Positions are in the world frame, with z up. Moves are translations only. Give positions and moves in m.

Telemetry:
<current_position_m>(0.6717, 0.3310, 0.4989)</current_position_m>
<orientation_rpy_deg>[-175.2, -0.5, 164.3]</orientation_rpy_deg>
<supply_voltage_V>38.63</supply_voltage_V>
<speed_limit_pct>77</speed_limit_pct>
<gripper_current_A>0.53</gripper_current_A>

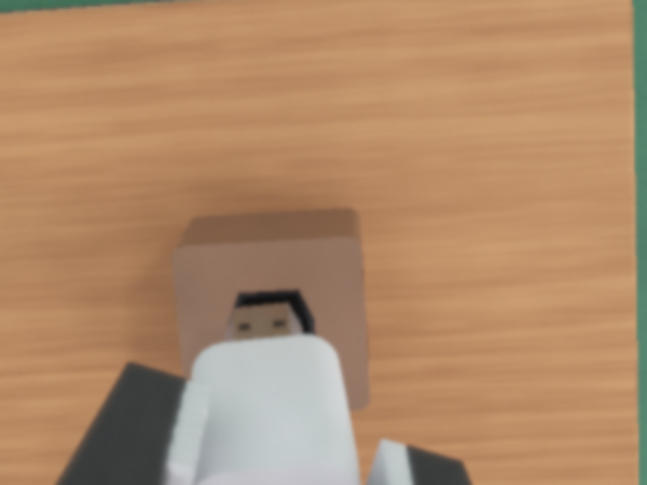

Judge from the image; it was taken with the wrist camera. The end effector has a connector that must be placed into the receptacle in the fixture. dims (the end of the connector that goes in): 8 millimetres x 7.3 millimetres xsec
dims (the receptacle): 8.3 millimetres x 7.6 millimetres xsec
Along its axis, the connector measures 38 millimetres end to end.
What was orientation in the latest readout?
[-175.2, -0.5, 164.3]

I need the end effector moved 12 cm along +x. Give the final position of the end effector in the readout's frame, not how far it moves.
(0.7917, 0.3310, 0.4989)
